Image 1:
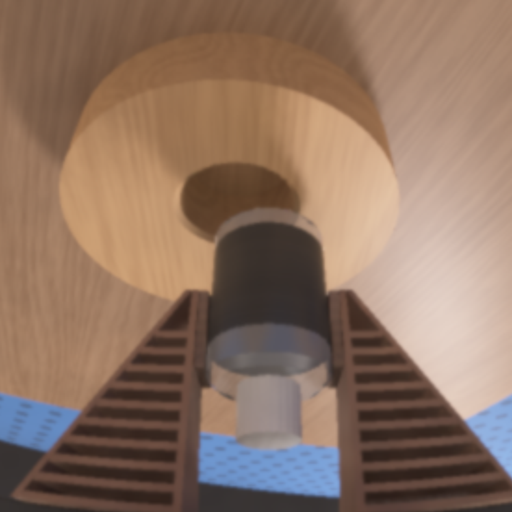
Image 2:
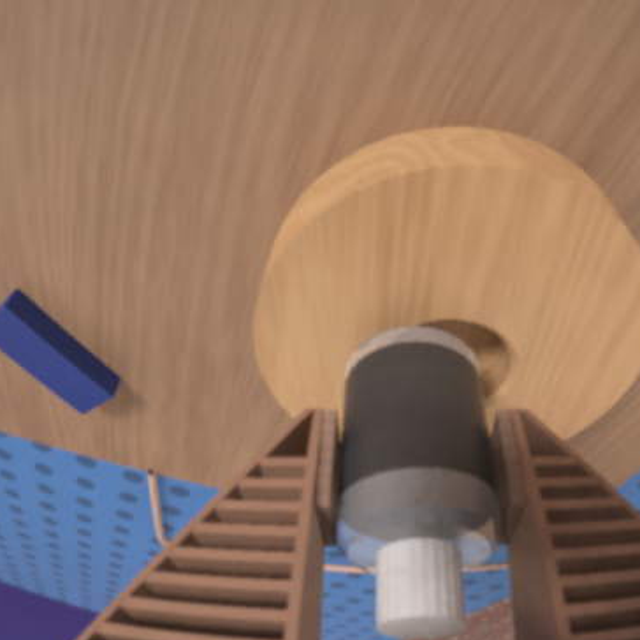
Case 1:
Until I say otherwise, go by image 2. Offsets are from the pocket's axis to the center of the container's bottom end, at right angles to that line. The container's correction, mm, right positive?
7.2 mm
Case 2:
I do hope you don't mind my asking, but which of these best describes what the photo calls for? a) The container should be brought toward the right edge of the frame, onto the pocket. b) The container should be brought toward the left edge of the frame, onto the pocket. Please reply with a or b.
a
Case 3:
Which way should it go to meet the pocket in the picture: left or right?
Right
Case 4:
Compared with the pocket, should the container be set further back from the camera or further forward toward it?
Further back
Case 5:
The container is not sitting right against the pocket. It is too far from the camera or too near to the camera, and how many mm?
Too near to the camera, by 7.0 mm.
